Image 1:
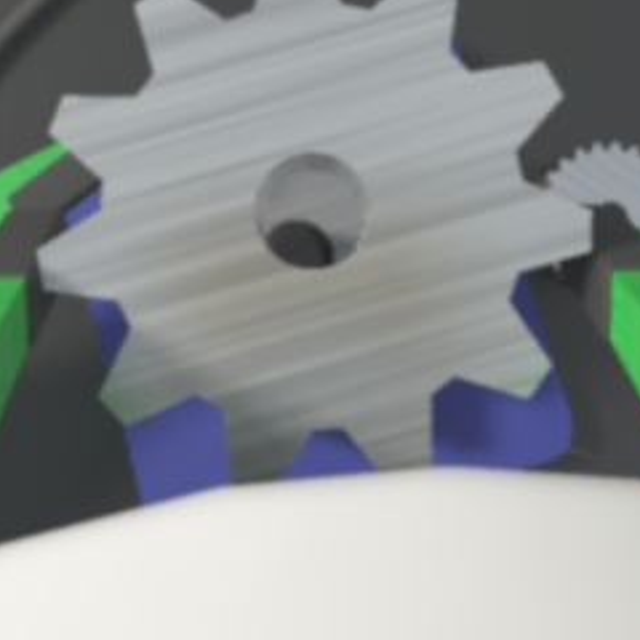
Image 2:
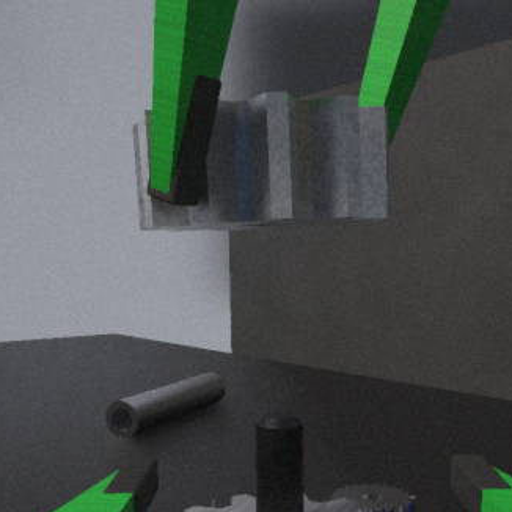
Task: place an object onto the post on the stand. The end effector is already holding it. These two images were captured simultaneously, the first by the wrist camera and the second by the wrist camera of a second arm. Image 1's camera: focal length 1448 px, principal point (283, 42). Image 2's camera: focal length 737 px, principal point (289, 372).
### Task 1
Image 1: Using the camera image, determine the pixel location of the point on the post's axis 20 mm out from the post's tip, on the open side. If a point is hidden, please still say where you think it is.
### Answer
(299, 258)
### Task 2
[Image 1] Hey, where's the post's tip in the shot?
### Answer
(296, 258)
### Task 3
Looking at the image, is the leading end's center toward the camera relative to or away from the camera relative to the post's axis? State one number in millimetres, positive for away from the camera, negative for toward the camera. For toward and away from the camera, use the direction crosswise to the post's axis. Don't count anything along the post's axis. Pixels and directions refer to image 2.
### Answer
3.7
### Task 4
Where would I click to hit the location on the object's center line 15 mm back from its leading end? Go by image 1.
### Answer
(312, 215)
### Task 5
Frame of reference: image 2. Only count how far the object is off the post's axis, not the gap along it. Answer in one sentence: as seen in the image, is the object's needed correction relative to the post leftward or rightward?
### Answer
Its needed correction is rightward.
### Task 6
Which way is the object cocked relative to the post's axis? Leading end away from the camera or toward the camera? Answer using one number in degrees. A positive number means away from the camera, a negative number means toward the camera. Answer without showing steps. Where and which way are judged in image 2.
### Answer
0
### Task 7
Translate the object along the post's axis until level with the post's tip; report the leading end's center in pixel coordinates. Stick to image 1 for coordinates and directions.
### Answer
(305, 228)
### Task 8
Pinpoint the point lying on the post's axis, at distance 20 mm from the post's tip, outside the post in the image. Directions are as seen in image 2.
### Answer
(278, 332)
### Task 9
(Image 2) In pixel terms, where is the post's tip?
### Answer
(279, 415)
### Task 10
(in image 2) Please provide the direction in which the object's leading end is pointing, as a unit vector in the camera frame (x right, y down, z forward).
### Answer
[0.04, 0.99, 0.16]
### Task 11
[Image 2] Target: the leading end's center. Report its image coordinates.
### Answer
(265, 225)
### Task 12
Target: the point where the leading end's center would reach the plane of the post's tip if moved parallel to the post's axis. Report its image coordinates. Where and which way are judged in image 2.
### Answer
(267, 412)
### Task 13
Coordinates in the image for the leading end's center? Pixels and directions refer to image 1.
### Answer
(312, 221)
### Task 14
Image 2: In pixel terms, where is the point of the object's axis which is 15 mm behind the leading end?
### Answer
(262, 159)
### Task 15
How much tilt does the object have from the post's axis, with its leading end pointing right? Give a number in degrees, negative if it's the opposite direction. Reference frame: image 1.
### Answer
2
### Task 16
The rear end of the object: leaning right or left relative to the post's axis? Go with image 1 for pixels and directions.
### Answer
Left
